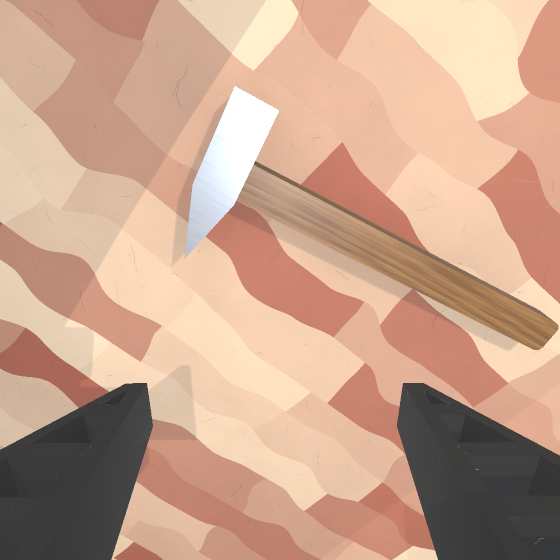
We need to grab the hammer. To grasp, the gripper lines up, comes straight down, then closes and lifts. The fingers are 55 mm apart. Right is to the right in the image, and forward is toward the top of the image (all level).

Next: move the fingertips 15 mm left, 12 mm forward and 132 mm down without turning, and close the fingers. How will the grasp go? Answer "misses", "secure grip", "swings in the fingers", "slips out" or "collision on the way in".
collision on the way in

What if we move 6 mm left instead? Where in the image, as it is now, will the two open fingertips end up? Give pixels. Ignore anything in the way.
(121, 404) and (371, 404)

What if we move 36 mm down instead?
(183, 325) and (366, 326)

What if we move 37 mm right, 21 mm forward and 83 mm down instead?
(301, 217) and (443, 217)

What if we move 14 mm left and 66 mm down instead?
(162, 286) and (312, 286)

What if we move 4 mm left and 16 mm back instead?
(139, 461) and (373, 461)

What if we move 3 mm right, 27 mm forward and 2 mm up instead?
(143, 299) and (431, 299)

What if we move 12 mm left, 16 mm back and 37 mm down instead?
(151, 369) and (324, 369)
